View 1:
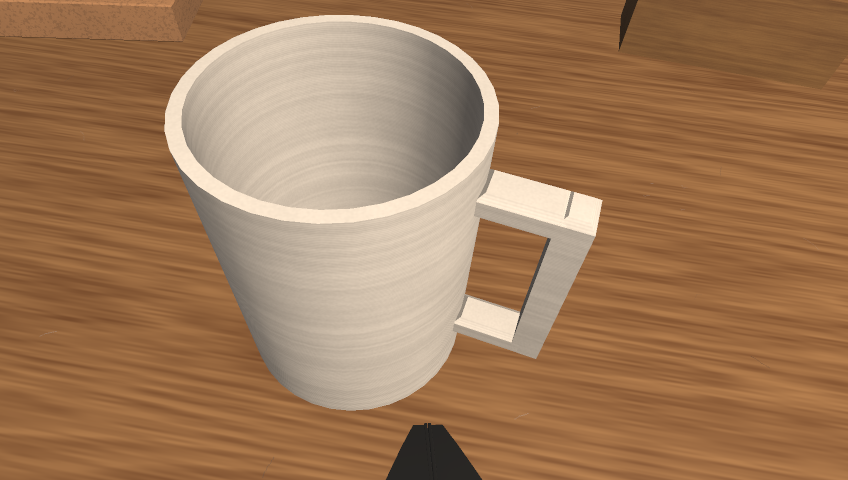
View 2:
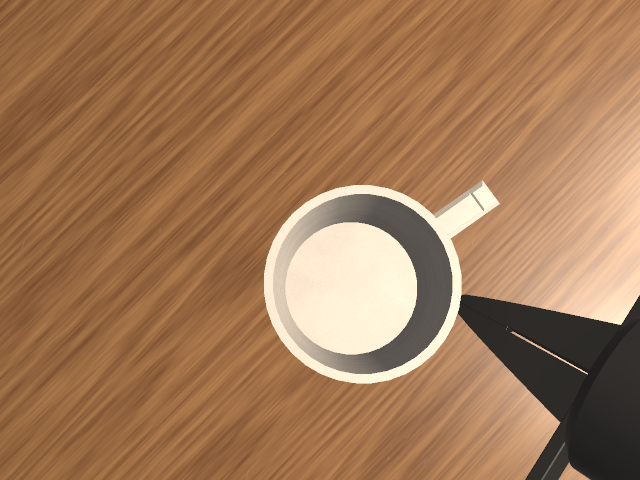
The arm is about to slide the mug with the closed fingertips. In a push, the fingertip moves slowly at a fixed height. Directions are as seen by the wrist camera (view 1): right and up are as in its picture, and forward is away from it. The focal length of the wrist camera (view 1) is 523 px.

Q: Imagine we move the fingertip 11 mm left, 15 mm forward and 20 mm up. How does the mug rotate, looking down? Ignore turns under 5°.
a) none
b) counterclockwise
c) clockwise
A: a

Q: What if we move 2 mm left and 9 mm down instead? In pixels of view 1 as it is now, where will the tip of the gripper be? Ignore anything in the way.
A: [420, 464]

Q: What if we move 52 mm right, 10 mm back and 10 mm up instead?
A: [609, 413]

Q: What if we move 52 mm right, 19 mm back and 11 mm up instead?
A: [622, 419]

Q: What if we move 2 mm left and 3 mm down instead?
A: [420, 444]

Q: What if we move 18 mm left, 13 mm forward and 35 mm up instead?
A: [370, 310]
